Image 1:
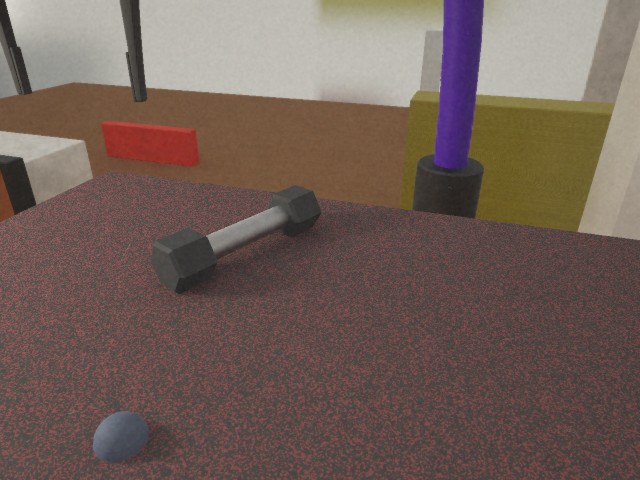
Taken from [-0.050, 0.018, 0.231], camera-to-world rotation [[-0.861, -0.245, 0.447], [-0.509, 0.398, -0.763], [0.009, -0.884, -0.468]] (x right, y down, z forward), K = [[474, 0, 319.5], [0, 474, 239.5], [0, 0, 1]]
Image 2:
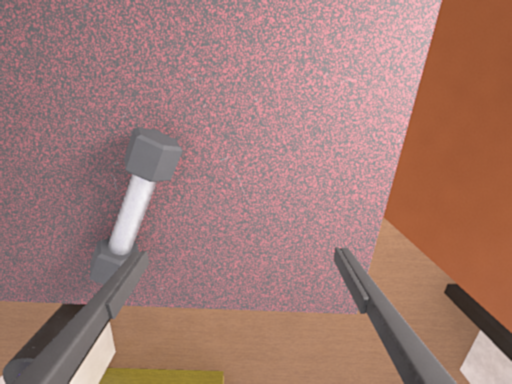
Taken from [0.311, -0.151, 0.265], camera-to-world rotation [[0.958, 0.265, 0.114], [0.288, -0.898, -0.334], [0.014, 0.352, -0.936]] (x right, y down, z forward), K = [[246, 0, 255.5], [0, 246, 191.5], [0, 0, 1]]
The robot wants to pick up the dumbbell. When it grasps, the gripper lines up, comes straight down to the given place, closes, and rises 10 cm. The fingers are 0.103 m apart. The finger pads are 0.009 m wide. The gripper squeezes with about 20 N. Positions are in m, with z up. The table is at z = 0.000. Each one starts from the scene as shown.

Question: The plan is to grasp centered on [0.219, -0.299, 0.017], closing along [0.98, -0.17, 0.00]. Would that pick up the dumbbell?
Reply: Yes

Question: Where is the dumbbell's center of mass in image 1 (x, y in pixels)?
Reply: [244, 233]

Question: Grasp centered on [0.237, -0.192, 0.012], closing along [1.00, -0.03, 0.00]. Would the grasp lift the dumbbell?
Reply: No.

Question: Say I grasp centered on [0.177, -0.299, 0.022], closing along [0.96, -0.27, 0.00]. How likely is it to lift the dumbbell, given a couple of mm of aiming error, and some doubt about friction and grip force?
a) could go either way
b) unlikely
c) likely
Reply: b
